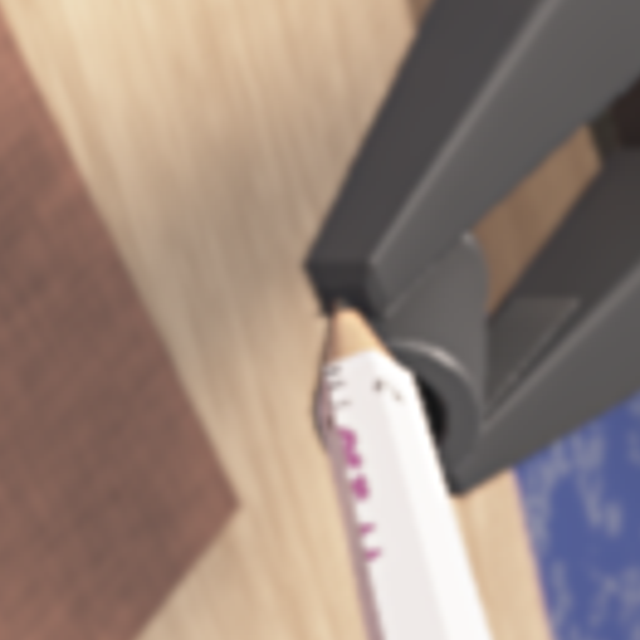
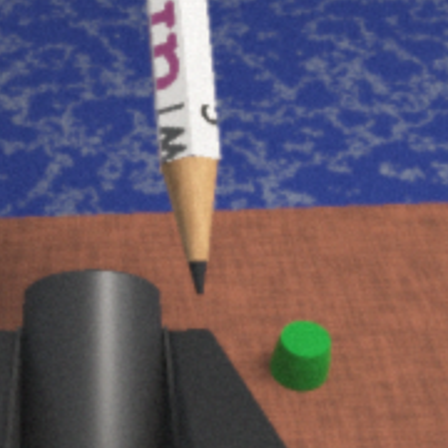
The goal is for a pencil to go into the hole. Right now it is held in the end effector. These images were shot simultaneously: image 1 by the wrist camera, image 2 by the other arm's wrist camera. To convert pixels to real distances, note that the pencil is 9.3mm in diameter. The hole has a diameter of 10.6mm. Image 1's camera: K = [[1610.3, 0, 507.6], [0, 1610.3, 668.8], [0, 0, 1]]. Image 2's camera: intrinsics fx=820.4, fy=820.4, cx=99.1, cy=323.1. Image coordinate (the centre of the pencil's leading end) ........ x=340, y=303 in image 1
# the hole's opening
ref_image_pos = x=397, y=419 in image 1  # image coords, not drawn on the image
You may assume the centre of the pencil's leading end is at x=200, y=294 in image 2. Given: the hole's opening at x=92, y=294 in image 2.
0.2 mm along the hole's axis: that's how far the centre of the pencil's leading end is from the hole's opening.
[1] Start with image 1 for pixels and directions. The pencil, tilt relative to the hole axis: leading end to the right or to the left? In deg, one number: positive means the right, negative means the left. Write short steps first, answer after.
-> Leading end at x=340, y=303
50 mm back along its center line: x=412, y=587
If it were straight, that would be at x=287, y=594
The difference has a component of 122.4 px to the right
At about 12.47 px/mm, that's 122.4 / 12.47 = 9.8 mm
Its back end leans asin(9.8 / 50) = 11° that way, so its leading end points to the left
Answer: -11
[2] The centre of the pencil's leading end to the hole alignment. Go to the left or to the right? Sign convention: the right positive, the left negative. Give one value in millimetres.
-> 7.7
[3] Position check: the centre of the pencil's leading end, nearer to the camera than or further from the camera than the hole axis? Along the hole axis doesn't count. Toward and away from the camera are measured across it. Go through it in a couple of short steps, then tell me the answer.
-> Image 1: leading end at x=340, y=303, hole at x=397, y=419
Image 2: leading end at x=200, y=294, hole at x=92, y=294
Let g be the gap along the axis, d the offset away from image 1's camera, and s the offset to the right in image 1
s ≈ -7.7 mm
In image 1 it looks -11.2 mm out along the axis: 0.52 g + 0.85 d + 0.04 s = -11.2
In image 2 it looks -0.1 mm out along the axis: 0.93 g - 0.17 d + 0.32 s = -0.1
Solving: g = 0.2 mm, d = -12.9 mm
Answer: Nearer
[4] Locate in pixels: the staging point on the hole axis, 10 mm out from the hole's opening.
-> x=391, y=469
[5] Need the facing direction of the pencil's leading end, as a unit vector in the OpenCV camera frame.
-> [-0.19, -0.63, 0.75]
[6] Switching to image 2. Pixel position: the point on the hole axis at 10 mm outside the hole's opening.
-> x=91, y=229
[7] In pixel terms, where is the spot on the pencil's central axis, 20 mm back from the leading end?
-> x=188, y=157
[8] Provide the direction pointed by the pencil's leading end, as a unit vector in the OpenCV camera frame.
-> [0.07, 0.99, -0.14]
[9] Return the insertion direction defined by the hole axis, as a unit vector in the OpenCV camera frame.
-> [0.01, 0.95, -0.33]
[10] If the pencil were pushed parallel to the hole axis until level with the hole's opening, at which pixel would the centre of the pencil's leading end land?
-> x=200, y=296
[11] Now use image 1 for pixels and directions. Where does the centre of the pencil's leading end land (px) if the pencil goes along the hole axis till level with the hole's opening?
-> x=341, y=302
